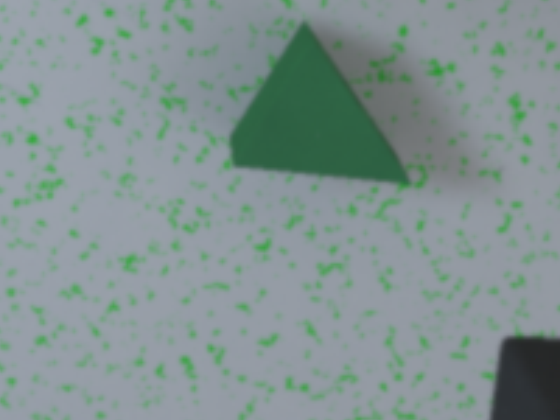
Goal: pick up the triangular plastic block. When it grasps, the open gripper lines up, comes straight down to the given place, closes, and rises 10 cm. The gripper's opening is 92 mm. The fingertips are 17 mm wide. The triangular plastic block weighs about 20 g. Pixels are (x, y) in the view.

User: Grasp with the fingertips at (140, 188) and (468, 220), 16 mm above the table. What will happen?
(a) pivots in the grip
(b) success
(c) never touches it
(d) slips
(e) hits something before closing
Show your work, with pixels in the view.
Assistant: Way in: clear.
Between the pads: nothing. They close 4 mm to the side of it.
Answer: c
